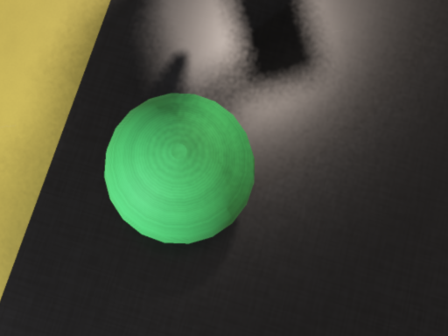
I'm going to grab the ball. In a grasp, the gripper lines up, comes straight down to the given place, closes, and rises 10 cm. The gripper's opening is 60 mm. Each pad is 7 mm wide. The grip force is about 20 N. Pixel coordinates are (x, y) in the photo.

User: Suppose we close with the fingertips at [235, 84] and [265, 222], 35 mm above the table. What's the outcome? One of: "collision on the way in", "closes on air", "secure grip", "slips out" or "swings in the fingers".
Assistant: slips out
